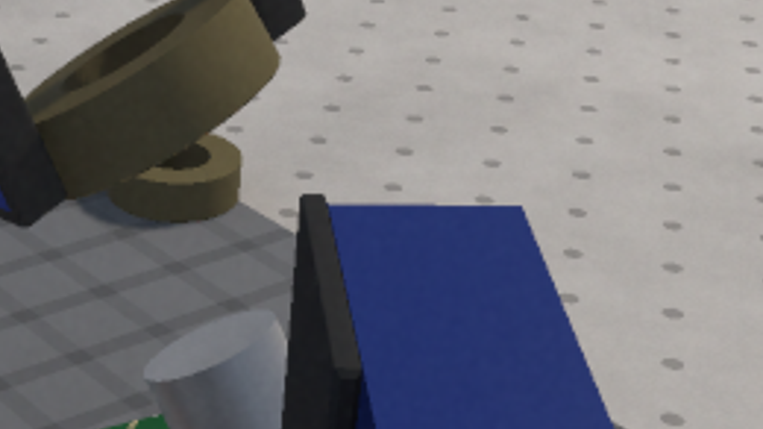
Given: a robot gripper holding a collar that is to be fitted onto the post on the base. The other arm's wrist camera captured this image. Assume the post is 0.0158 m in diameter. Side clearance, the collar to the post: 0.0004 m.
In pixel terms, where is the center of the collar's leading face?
(164, 126)
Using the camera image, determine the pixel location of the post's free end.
(208, 344)
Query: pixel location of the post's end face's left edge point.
(143, 375)
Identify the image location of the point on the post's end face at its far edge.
(201, 326)
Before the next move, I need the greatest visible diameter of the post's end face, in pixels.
144
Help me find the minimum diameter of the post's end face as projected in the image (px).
40
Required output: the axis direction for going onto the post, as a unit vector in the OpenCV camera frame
[0.43, 0.86, 0.29]
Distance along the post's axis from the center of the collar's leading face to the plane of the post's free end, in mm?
20.7 mm
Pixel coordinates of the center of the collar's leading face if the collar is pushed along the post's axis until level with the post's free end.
(236, 283)
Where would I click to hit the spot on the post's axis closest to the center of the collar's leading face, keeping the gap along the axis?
(129, 174)
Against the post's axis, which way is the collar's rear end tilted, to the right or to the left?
left
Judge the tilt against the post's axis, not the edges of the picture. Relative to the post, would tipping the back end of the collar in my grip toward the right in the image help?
Yes
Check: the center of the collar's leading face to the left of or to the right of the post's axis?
right
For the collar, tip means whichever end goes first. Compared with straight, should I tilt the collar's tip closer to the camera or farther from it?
Closer to the camera.
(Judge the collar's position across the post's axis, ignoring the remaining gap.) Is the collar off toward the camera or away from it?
away
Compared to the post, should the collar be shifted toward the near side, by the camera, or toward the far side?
Toward the near side, 18.8 mm.
